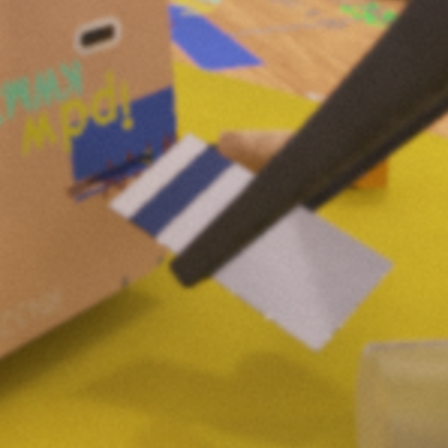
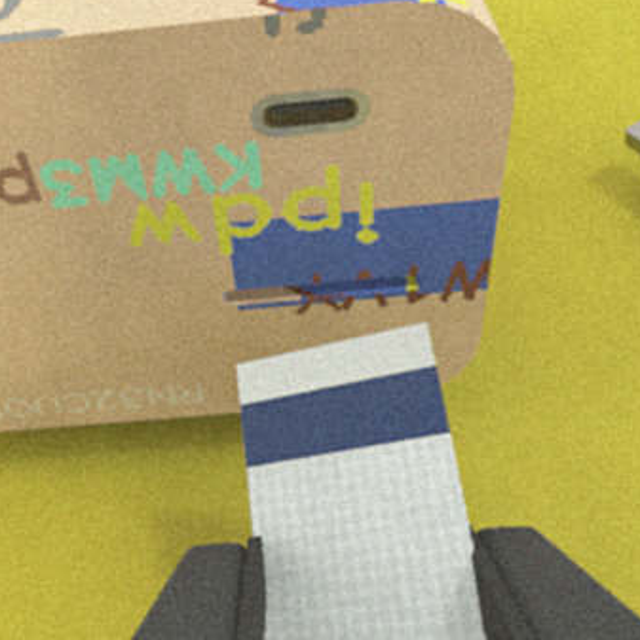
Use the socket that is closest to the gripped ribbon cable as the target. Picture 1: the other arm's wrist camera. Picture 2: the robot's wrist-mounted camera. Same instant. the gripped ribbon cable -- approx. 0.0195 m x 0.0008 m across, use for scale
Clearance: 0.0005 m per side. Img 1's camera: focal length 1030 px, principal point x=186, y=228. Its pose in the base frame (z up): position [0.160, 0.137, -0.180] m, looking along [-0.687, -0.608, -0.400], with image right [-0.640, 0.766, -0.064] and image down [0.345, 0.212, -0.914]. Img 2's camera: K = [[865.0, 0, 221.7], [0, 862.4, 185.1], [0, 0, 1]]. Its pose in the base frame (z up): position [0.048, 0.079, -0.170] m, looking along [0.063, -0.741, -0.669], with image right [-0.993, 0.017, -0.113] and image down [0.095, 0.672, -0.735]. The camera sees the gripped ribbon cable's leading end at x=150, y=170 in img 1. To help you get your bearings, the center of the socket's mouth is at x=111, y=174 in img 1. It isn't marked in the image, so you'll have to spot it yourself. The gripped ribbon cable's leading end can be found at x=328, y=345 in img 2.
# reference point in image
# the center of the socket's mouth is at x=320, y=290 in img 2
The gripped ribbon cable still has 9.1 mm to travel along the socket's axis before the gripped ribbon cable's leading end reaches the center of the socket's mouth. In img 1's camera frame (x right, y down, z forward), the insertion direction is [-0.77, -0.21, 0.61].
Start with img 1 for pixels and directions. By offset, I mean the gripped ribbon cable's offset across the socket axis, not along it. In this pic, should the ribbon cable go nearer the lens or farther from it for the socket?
Farther

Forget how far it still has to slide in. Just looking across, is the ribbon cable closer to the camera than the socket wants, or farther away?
closer

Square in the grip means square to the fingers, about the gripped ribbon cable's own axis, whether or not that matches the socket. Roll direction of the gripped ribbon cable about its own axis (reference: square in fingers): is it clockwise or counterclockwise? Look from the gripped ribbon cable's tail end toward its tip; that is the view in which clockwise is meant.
counterclockwise

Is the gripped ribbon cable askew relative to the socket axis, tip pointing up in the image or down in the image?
up

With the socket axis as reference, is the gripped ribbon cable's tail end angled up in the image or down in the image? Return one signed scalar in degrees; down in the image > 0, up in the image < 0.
18

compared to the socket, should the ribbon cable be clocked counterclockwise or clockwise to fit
clockwise

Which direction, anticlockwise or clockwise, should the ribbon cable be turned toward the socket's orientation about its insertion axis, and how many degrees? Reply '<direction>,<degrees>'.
clockwise,22

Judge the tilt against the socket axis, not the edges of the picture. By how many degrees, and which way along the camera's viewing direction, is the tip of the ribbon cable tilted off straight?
11° toward the camera

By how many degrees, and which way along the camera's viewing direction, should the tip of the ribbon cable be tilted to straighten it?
11° away from the camera

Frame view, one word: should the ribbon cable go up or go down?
down

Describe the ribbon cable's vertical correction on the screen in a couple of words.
Move it down
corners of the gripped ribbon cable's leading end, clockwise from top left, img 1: x=109, y=204, x=188, y=133, x=189, y=137, x=110, y=207
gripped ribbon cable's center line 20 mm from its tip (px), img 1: x=245, y=232
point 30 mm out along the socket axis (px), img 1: x=253, y=209
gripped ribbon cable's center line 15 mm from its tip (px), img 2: x=352, y=509
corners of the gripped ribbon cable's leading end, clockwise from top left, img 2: x=237, y=364, x=425, y=322, x=428, y=324, x=240, y=366
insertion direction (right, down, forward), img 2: [-0.02, -0.67, 0.74]
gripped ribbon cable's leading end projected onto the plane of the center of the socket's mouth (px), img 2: x=319, y=274
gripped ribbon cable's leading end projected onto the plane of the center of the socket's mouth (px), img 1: x=110, y=160
